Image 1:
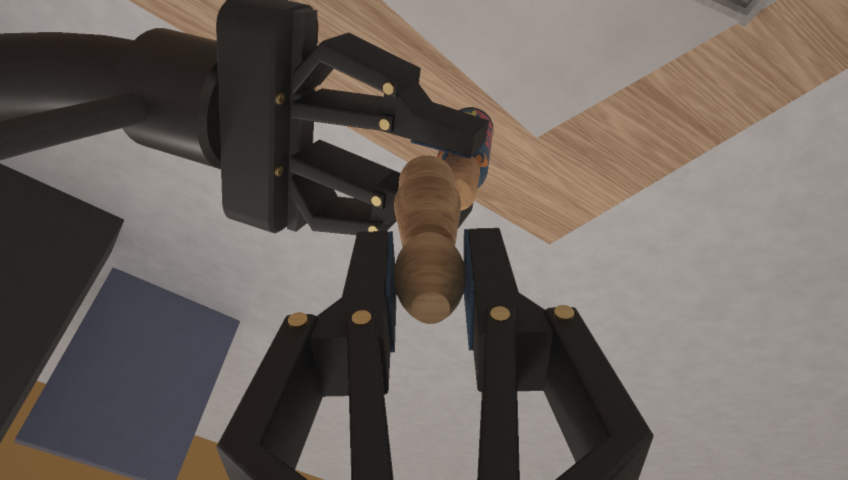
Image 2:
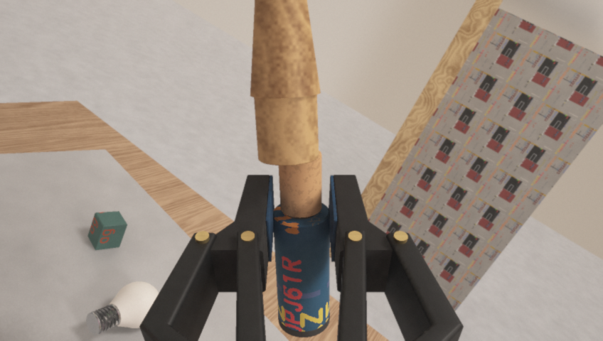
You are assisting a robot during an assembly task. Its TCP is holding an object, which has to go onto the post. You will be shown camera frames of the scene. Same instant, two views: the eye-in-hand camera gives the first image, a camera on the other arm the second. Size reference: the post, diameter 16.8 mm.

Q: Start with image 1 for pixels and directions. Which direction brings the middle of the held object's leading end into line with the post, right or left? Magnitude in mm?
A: Right, 12.1 mm

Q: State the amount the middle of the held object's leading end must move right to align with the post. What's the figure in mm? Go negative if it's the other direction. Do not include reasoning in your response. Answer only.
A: +12.1

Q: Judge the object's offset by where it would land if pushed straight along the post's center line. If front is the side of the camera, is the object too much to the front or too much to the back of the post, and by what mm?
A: Too much to the front, 2.4 mm.

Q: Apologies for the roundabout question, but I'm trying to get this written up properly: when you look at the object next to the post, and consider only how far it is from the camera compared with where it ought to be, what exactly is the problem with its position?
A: It's too close to the camera

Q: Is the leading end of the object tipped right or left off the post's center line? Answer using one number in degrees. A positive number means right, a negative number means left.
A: -8.2

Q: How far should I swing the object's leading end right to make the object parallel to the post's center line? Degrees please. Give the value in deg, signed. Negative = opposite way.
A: +8.2
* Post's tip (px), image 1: (455,193)
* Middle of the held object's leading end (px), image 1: (426,181)
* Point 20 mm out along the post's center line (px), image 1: (449,215)
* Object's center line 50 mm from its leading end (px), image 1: (428,240)
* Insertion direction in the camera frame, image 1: [0.14, -0.46, 0.88]
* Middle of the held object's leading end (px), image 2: (288,157)
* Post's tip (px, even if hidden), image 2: (299,149)
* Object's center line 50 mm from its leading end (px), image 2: (281,9)
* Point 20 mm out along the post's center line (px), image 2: (298,98)
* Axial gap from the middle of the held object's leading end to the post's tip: 1.7 mm
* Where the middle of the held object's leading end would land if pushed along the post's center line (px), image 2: (288,162)
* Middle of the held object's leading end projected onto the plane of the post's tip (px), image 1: (427,179)
